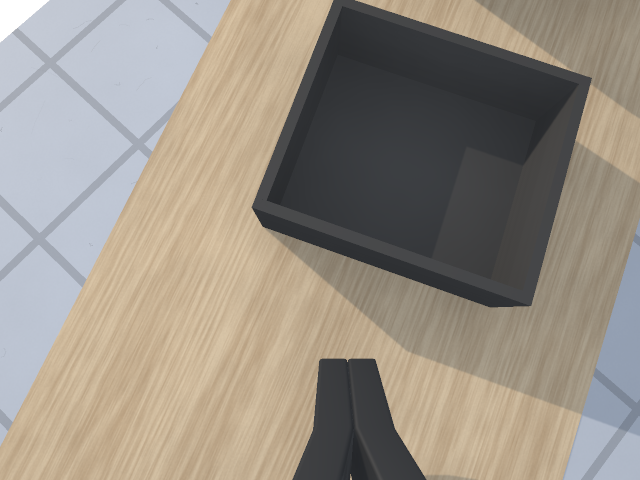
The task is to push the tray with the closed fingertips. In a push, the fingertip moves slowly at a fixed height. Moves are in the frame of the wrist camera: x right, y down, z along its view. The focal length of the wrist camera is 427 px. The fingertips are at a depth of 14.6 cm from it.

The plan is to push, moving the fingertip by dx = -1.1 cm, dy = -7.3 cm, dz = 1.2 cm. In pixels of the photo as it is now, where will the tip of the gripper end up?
[314, 175]

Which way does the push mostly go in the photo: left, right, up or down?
up

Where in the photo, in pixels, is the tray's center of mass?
[413, 161]

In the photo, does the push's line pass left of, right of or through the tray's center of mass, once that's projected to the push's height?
Left of it

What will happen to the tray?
It slides, and turns clockwise by about 25° (seen from above).

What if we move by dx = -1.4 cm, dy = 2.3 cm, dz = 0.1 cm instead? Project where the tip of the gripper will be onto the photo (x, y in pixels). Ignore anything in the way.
[305, 451]

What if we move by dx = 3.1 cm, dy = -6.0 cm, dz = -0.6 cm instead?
[441, 206]

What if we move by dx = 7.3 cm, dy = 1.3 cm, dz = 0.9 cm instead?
[546, 411]
